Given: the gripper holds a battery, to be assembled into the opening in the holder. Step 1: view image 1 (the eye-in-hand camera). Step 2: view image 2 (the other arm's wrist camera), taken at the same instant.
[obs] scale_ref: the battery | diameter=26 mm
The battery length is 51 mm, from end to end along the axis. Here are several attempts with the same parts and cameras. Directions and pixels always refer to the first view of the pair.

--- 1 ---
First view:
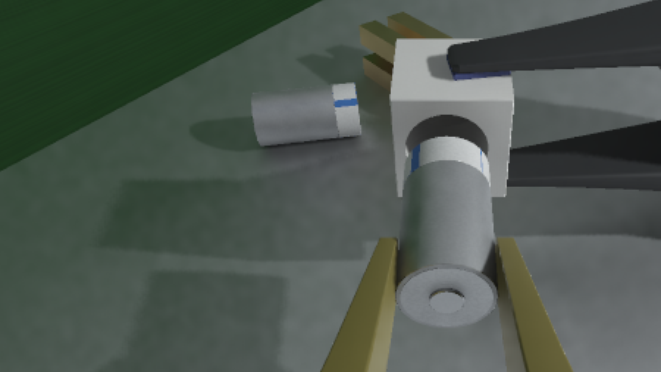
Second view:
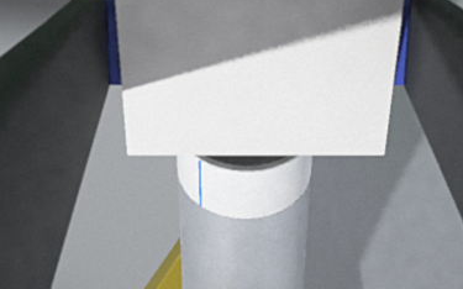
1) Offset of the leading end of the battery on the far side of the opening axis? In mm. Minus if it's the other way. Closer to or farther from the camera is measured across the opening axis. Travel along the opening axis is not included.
0.0
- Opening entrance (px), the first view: (446, 149)
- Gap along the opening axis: 10.1 mm

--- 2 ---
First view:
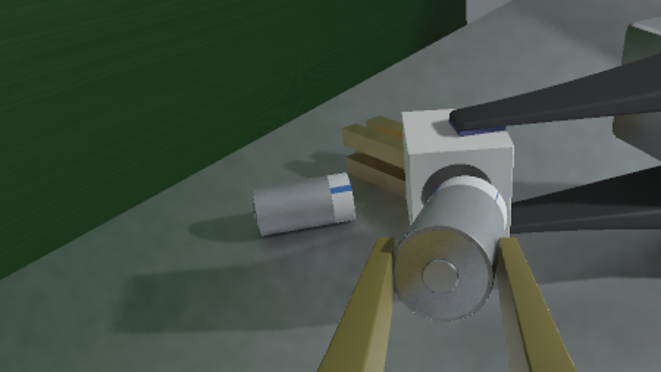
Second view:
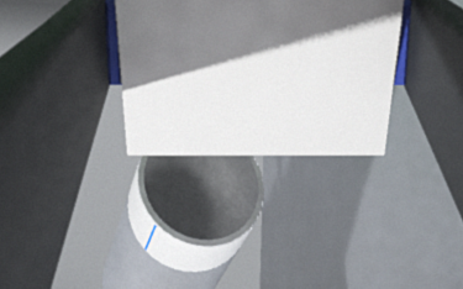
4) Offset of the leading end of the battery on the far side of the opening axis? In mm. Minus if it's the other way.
-8.2
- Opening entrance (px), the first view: (457, 196)
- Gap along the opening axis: 25.8 mm

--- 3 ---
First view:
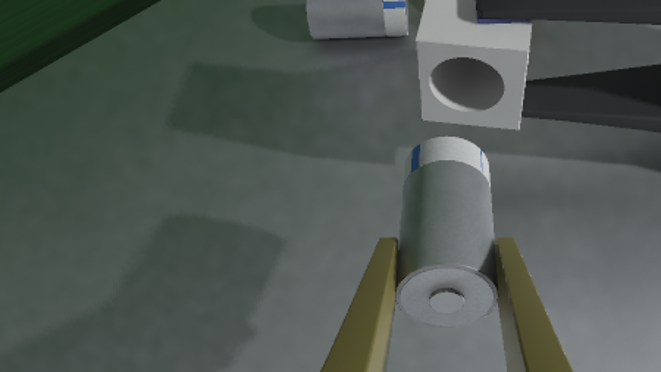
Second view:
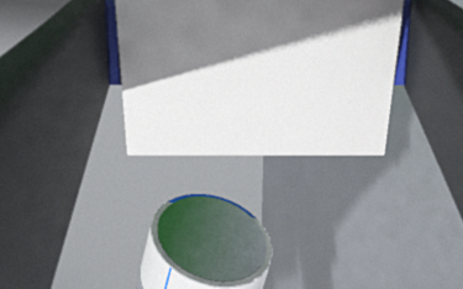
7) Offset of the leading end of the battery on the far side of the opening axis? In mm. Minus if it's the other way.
-6.3
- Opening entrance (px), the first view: (466, 85)
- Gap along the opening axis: 41.5 mm

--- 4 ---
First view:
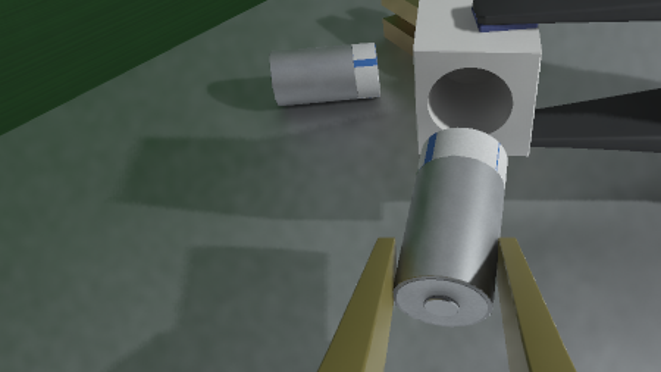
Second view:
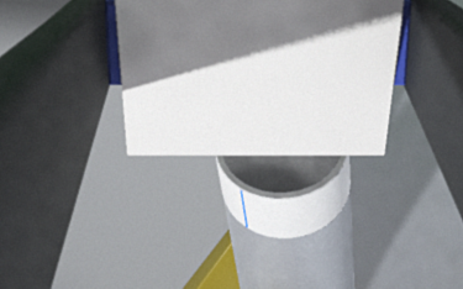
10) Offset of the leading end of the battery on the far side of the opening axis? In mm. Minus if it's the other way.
7.2
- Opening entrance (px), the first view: (470, 104)
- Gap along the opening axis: 16.7 mm
